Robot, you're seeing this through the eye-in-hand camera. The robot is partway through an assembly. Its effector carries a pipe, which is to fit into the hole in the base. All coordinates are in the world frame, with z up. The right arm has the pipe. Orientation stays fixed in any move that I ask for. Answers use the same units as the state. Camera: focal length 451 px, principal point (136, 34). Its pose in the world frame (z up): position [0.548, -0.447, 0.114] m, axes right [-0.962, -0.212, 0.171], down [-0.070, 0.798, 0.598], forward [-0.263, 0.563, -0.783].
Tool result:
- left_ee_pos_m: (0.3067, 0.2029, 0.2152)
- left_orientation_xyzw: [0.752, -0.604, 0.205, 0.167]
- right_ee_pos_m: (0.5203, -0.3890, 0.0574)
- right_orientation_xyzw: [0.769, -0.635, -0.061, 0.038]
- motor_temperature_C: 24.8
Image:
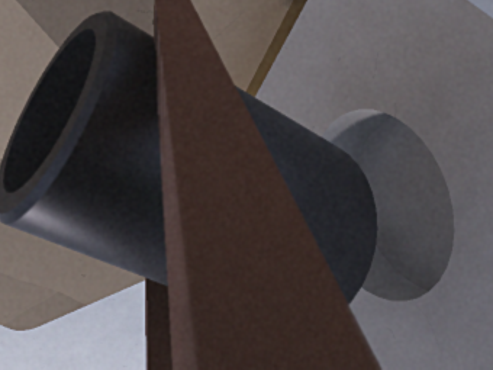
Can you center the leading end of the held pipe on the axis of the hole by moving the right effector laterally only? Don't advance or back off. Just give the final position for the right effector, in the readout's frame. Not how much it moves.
(0.5201, -0.3938, 0.0551)
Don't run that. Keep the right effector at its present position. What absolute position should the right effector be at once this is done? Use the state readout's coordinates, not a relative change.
(0.5203, -0.3890, 0.0574)
